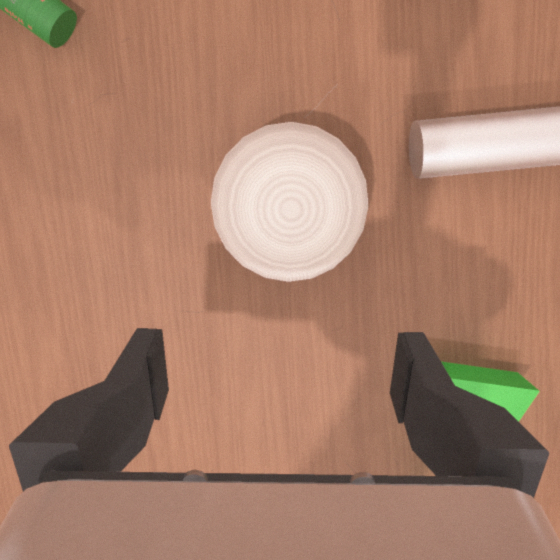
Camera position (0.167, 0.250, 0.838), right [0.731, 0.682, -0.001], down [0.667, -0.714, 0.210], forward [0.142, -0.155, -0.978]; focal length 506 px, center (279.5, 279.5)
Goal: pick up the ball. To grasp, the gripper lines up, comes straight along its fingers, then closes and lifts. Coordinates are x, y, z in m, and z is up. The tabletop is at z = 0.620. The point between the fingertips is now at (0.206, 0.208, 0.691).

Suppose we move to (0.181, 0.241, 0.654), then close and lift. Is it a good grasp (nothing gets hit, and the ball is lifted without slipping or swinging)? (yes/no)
yes

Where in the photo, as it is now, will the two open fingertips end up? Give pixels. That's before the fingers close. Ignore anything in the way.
(194, 216) and (387, 219)
